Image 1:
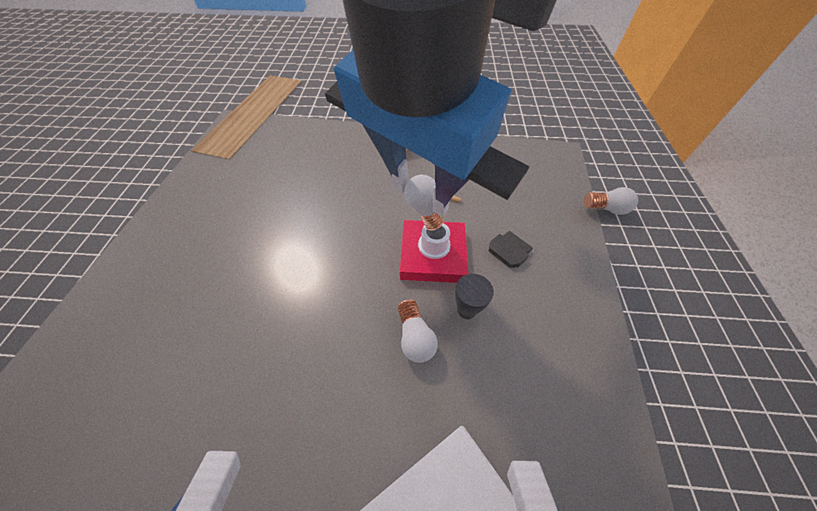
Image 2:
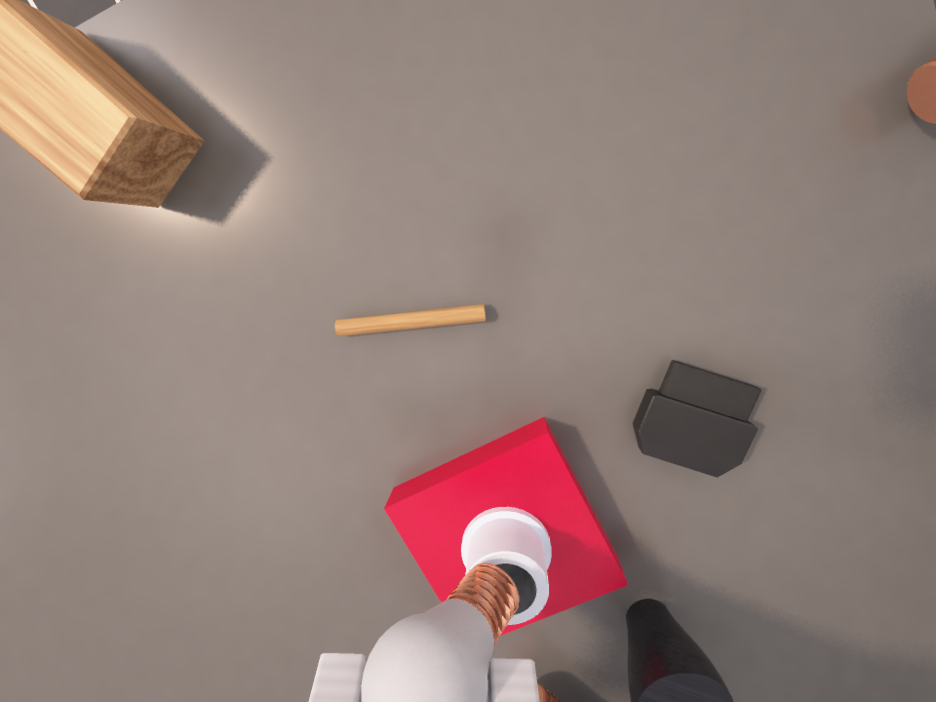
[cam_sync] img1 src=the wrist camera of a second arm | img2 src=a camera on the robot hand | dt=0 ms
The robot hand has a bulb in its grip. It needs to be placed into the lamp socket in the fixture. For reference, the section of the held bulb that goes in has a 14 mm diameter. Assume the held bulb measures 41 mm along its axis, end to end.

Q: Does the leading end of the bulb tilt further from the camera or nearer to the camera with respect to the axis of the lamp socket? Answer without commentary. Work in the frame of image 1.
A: nearer
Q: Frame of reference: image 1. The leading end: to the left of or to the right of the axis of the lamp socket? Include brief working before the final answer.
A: Leading end at (434, 224), lamp socket at (436, 231)
Gap along the axis ≈ 3.4 mm
Pushed straight in, it lands at (434, 227)
Its miss has a component of 2.3 px to the left
Scale that way ≈ 1.35 px/mm
Offset = 2.3 / 1.35 = 1.7 mm
Final answer: left
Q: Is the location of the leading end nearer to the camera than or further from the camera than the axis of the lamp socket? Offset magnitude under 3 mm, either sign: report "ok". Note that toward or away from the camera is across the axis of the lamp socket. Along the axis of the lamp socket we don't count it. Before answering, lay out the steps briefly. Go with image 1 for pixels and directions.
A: Image 1: leading end at (434, 224), lamp socket at (436, 231)
Image 2: leading end at (493, 588), lamp socket at (506, 589)
Let g be the gap along the axis, d the offset away from image 1's camera, and s the offset to the right in image 1
s ≈ -1.7 mm
In image 1 it looks 5.1 mm out along the axis: 0.64 g + 0.77 d = 5.1
In image 2 it looks -0.2 mm out along the axis: 0.62 g - 0.73 d - 0.28 s = -0.2
Solving: g = 3.4 mm, d = 3.8 mm
Final answer: further
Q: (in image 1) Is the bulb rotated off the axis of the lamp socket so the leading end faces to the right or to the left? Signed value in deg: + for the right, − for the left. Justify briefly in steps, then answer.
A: Leading end at (434, 224)
30 mm back along its center line: (421, 191)
If it were straight, that would be at (438, 194)
The difference has a component of 17.9 px to the left
At about 1.5 px/mm, that's 17.9 / 1.5 = 11.9 mm
Its tail end leans asin(11.9 / 30) = 23° that way, so its leading end points to the right
Final answer: 23
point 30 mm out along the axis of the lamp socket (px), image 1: (440, 203)
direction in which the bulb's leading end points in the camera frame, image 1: [0.37, 0.69, 0.62]
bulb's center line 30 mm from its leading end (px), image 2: (422, 688)
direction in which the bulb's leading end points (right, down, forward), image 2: [0.49, -0.20, 0.85]
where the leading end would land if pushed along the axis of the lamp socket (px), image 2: (494, 578)
